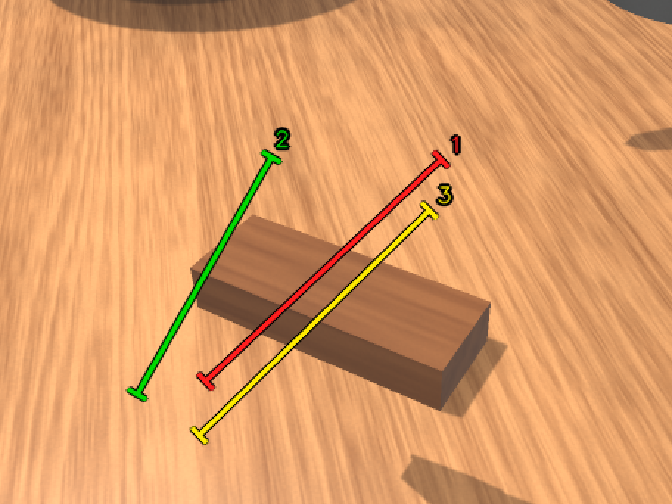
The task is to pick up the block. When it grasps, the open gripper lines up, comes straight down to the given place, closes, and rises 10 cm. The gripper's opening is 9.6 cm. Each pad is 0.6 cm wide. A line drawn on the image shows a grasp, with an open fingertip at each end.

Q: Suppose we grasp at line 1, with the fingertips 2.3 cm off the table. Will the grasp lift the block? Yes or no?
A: No
